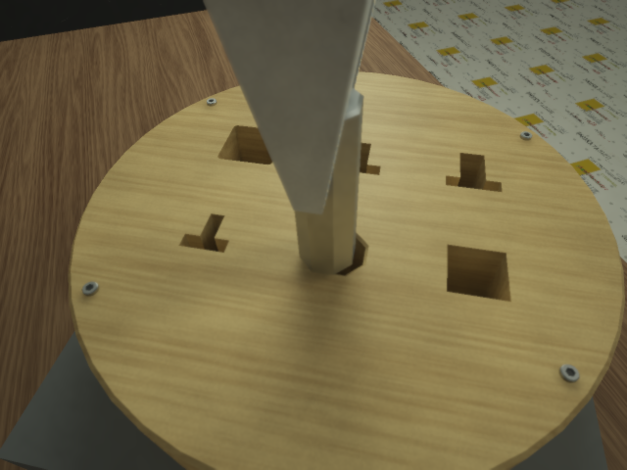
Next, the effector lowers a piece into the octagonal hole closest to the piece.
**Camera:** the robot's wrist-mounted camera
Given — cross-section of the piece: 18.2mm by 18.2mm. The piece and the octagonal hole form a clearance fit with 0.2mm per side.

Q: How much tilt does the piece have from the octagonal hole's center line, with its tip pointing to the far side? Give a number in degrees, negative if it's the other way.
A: -0.1
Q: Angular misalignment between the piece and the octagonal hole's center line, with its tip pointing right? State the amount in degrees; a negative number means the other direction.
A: 1.0
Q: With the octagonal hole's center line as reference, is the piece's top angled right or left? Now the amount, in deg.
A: 1.0° left
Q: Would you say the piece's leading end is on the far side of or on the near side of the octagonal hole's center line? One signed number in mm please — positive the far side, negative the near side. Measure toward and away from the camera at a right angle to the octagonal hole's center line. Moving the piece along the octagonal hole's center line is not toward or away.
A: -1.7
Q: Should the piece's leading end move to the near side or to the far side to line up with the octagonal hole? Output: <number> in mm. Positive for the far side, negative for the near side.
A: 1.7
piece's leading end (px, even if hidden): x=327, y=253
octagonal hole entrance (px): x=337, y=250
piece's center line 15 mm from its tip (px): x=326, y=225
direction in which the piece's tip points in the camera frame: [0.03, 0.64, 0.77]
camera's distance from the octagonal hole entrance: 14.8 cm
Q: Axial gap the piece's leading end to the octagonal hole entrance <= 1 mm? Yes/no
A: yes
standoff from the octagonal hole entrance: 0.3 mm
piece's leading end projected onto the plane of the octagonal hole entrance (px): x=327, y=254
